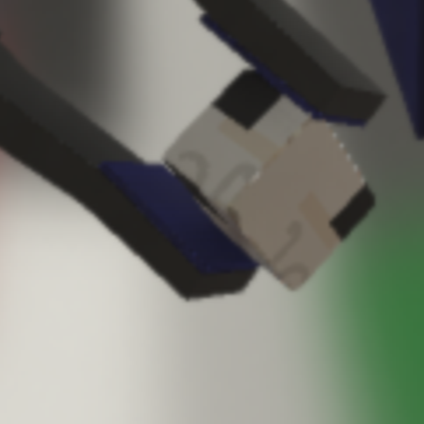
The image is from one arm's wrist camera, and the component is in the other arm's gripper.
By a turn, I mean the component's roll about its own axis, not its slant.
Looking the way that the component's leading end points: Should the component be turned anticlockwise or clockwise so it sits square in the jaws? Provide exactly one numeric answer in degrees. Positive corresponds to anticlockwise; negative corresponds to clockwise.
-23
